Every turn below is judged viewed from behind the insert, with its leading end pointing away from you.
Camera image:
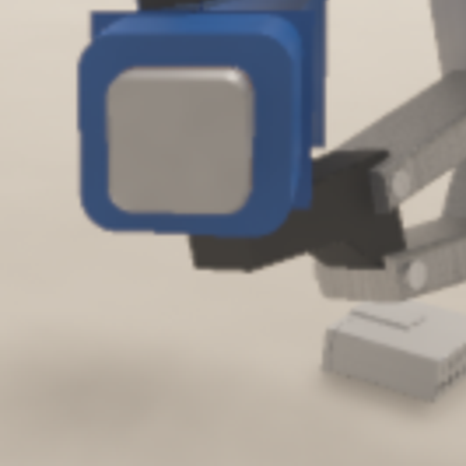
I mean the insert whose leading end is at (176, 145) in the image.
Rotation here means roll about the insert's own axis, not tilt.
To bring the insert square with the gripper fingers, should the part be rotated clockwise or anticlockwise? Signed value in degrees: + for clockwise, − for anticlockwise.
11.4
